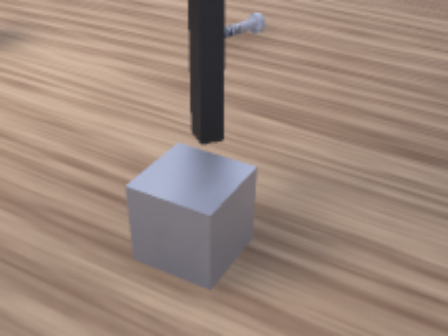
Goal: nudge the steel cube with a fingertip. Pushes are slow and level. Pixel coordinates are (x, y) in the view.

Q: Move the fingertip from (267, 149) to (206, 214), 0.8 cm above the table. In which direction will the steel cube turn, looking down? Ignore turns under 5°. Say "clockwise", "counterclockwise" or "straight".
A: straight
